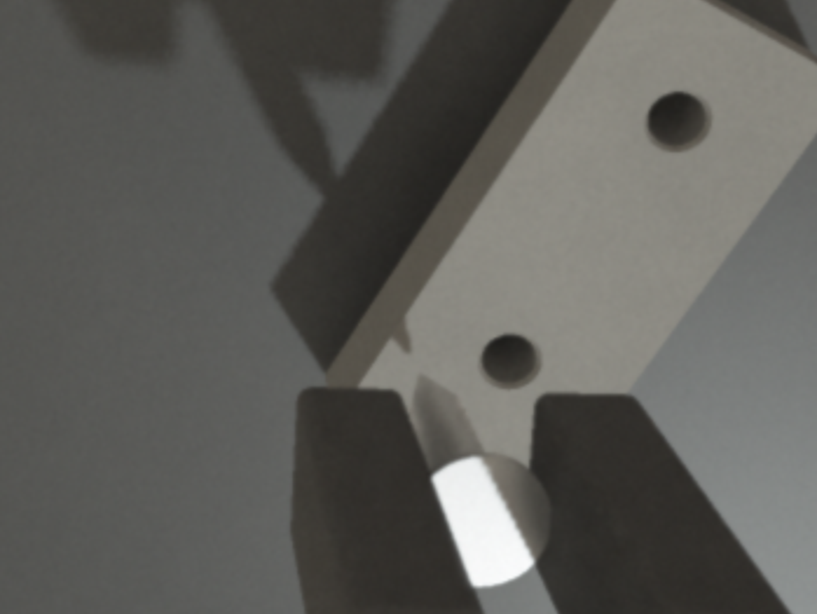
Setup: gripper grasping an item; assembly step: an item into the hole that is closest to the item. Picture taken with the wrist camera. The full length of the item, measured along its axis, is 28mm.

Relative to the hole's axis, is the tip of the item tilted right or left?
Left

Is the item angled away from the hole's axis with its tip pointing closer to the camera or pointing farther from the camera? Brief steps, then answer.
Tip at (421, 377)
20 mm back along its center line: (462, 475)
If it were straight, that would be at (449, 490)
The difference has a component of 10.5 px closer to the camera
At about 9.79 px/mm, that's 10.5 / 9.79 = 1.1 mm
Its tail end leans asin(1.1 / 20) = 3° that way, so its tip points farther from the camera
So: Farther

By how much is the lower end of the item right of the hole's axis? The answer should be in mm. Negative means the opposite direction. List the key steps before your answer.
Tip at (421, 377), hole at (509, 360)
Gap along the axis ≈ 2.0 mm
Pushed straight in, it lands at (418, 367)
Its miss has a component of 88.9 px left
Scale that way ≈ 9.66 px/mm
Offset = 88.9 / 9.66 = 9.2 mm
So: -9.2

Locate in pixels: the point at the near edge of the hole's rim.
(502, 337)

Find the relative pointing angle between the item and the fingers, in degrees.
0

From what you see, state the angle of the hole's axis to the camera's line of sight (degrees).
31

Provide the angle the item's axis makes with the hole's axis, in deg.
5
